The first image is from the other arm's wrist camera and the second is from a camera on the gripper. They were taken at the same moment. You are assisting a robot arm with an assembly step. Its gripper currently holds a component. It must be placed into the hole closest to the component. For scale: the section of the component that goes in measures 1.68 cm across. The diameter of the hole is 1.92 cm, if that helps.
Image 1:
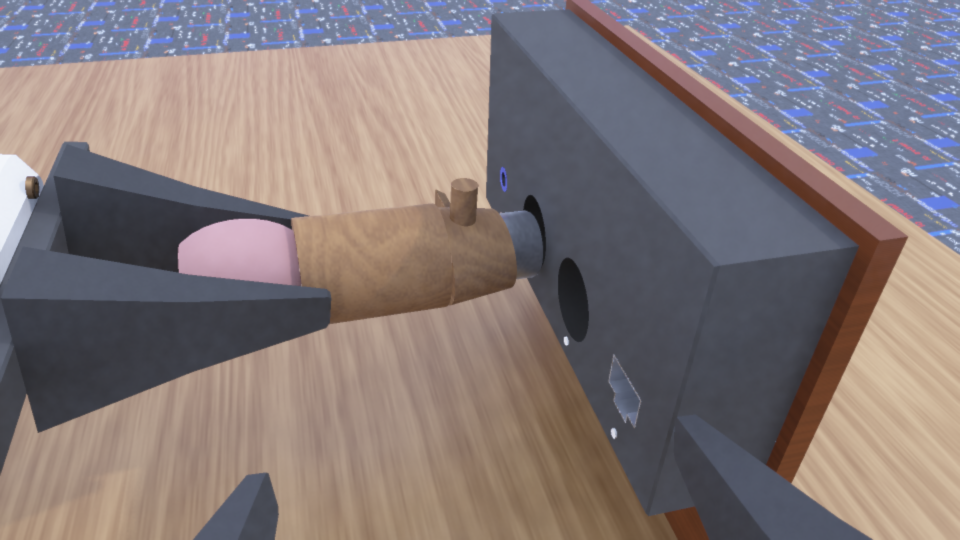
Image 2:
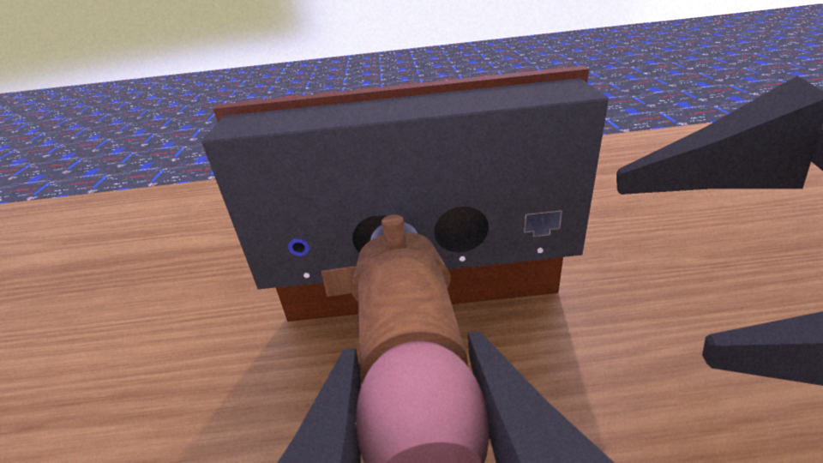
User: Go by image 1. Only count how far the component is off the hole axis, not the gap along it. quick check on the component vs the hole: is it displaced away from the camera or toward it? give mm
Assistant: toward the camera, 4.2 mm

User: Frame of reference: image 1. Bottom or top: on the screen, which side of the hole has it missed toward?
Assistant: bottom

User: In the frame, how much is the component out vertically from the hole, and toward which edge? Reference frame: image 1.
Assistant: 2.8 mm, toward the bottom edge

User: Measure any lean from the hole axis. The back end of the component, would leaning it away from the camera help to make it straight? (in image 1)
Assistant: Yes

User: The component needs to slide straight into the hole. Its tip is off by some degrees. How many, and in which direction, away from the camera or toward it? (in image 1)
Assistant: 4.2 degrees, away from the camera.

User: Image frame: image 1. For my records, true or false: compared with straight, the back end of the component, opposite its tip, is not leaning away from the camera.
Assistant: True
